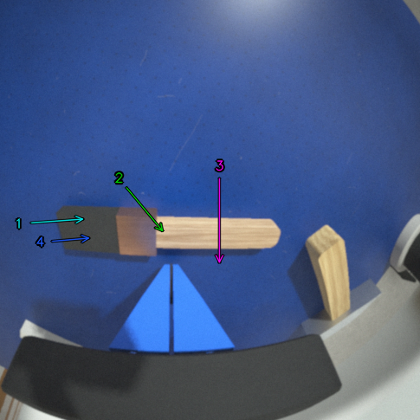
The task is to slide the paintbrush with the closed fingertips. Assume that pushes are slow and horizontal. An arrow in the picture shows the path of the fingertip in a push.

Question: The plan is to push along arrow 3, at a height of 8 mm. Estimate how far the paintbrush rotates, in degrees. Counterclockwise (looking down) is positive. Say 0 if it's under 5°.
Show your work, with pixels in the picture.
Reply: The push goes from (219, 178) to (219, 262).
In the picture, it goes mostly down.
The center of mass is at (157, 232).
The push's line passes right of the center of mass.
Pushing down, right of the center of mass, turns it clockwise.
Answer: -25
